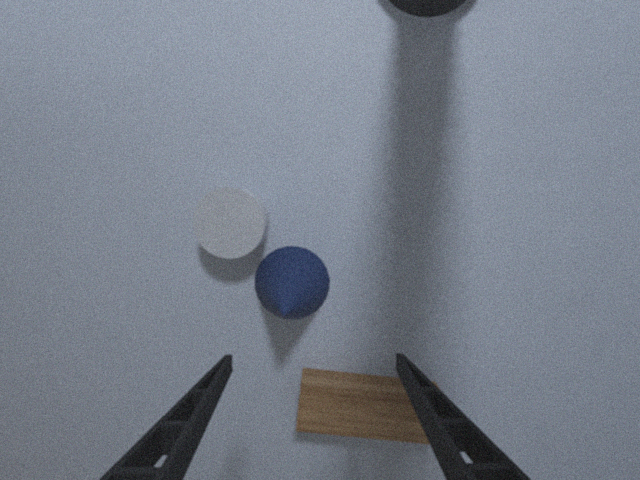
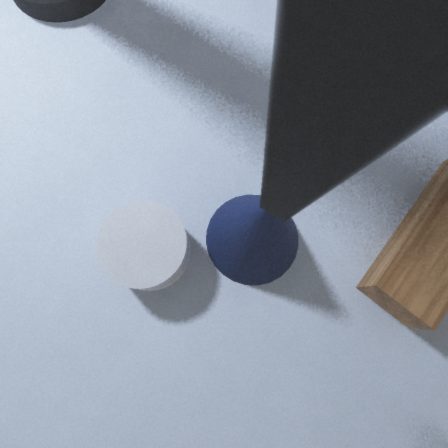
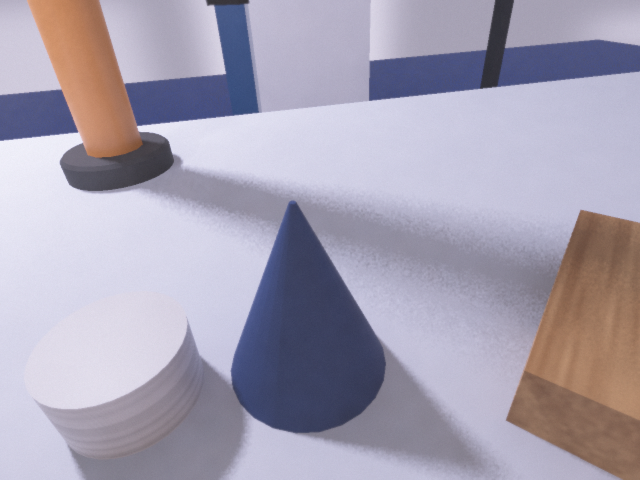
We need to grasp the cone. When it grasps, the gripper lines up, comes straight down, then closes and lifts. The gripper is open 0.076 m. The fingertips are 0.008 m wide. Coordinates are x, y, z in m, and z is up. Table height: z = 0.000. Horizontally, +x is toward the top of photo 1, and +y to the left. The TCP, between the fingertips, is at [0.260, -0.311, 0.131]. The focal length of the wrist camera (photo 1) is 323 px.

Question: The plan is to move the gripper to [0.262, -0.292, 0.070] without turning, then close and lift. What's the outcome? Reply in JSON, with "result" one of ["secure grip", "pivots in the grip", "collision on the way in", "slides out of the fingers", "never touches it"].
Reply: {"result": "secure grip"}

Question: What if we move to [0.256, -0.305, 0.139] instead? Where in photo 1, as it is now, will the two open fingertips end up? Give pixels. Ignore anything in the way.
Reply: [214, 381] and [387, 379]

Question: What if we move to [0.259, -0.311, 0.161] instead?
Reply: [212, 404] and [415, 402]

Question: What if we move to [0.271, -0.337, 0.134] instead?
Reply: [289, 343] and [456, 342]

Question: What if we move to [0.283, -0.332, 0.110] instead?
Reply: [282, 300] and [427, 300]

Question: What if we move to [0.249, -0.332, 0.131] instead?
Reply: [279, 385] and [440, 384]

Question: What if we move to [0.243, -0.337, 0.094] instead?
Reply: [295, 357] and [424, 356]

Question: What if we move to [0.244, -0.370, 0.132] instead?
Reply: [360, 396] and [520, 395]
